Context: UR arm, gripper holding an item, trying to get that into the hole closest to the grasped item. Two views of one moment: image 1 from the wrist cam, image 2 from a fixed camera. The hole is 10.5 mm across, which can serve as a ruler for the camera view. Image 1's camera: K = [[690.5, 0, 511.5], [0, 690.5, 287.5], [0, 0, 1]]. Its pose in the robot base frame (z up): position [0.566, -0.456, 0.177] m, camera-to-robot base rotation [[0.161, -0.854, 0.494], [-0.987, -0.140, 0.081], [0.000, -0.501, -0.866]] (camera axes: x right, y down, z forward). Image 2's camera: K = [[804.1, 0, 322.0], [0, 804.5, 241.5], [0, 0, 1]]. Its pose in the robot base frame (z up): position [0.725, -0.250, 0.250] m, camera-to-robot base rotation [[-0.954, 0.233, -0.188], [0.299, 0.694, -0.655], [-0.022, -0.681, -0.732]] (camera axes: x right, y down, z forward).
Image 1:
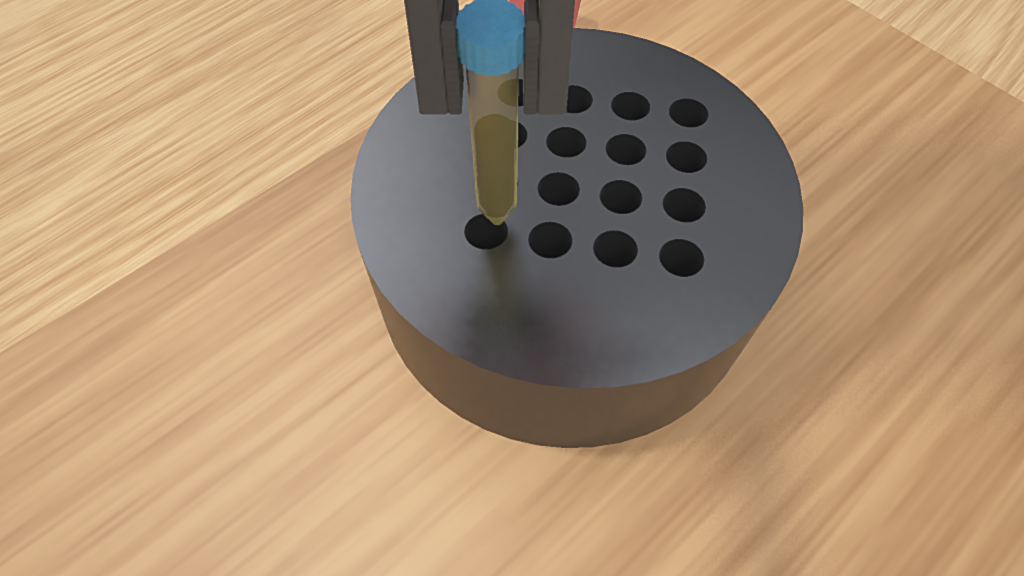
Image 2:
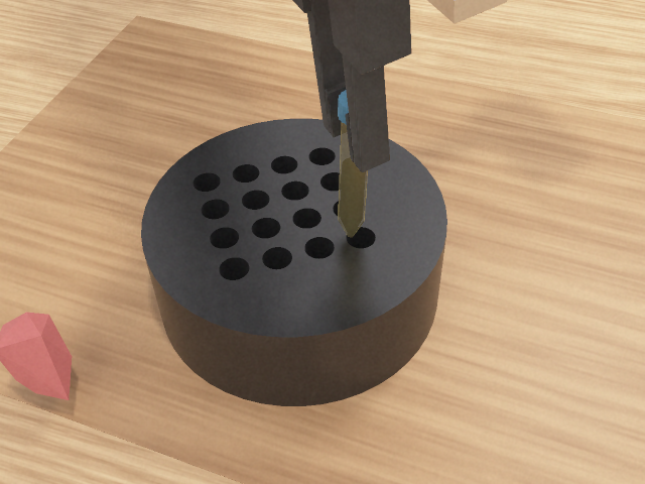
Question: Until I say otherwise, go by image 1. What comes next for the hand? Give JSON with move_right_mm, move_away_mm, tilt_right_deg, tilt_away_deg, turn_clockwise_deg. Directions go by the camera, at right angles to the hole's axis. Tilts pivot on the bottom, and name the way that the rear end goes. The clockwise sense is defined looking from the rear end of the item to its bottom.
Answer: {"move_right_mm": -2.8, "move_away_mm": -2.7, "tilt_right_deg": 0, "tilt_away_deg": 2, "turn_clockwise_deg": 0}
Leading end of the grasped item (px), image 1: (497, 221)
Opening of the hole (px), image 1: (486, 231)
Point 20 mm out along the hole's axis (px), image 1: (483, 177)
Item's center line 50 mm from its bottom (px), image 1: (492, 63)
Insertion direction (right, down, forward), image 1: [0.00, 0.50, 0.87]
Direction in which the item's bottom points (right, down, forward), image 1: [0.00, 0.47, 0.88]
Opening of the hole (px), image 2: (360, 237)
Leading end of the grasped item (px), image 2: (350, 235)
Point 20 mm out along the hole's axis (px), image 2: (361, 196)
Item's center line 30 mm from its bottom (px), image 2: (353, 171)
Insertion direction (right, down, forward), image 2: [0.02, 0.68, 0.73]
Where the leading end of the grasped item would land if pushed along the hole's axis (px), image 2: (350, 235)
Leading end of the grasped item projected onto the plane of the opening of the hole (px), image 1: (497, 221)
